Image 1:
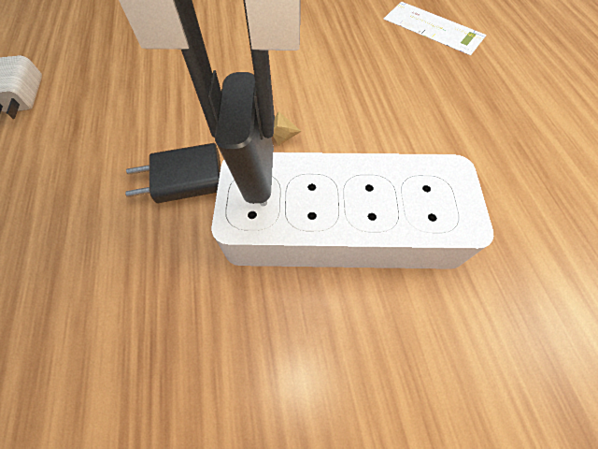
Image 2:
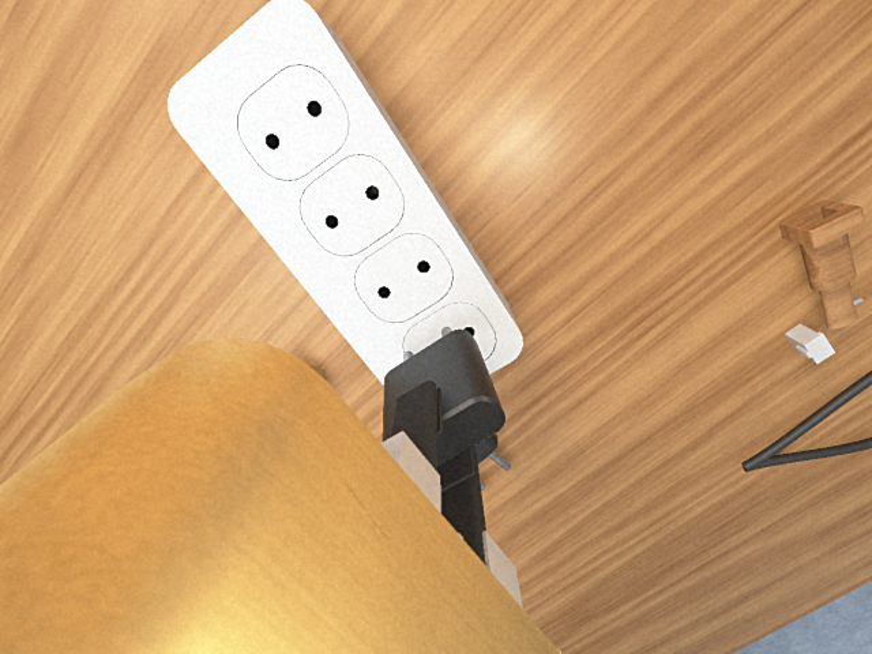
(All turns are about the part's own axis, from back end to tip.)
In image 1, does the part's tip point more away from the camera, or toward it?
Away
